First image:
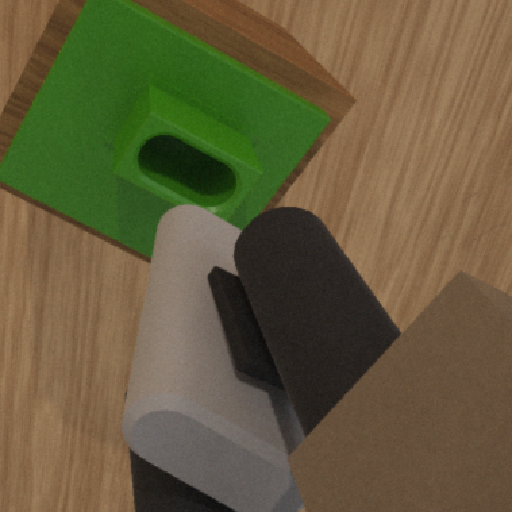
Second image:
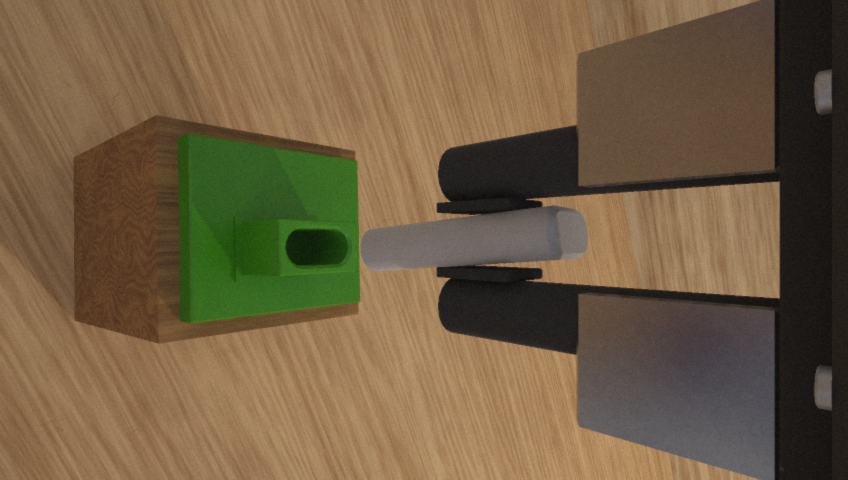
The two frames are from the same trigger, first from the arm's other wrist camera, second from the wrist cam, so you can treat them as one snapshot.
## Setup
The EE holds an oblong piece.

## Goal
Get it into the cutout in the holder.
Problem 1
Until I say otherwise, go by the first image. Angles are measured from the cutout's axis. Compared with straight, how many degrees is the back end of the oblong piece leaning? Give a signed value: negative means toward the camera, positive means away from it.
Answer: -2.2°
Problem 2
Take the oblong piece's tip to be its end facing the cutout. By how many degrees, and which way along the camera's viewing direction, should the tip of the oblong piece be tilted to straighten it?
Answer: 2.2° toward the camera
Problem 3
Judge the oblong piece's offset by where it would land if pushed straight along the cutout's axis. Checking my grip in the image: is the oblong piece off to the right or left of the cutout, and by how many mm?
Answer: Right, 2.9 mm
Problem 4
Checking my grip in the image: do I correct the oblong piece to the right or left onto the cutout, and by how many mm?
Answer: Left, 2.9 mm
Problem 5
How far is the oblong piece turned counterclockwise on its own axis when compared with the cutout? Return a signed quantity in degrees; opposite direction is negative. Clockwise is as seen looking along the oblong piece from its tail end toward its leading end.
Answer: 0.0
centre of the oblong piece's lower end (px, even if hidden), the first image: [218, 246]
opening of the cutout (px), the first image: [187, 173]
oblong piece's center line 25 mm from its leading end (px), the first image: [217, 330]
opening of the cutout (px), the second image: [320, 246]
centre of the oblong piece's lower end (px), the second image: [386, 249]
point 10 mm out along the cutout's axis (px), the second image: [340, 246]
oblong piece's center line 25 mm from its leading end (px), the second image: [468, 242]
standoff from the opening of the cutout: 32.3 mm
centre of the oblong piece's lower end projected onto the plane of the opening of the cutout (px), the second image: [314, 251]
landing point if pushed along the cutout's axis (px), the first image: [200, 173]
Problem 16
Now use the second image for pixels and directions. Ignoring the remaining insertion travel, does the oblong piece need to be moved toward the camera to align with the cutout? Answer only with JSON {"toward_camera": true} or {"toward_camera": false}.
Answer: {"toward_camera": false}
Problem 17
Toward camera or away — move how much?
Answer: 2.5 mm away from the camera.
